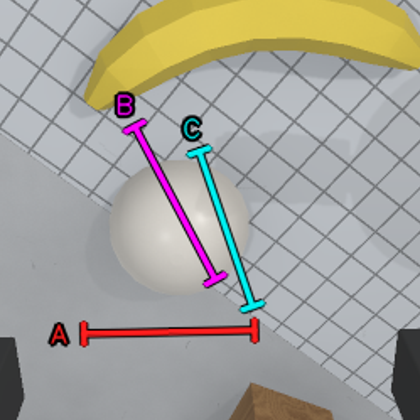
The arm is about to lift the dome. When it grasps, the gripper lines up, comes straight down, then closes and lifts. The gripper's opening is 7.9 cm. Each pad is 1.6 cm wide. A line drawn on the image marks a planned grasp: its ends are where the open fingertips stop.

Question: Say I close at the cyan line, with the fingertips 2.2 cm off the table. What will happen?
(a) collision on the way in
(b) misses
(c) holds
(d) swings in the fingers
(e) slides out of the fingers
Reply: e
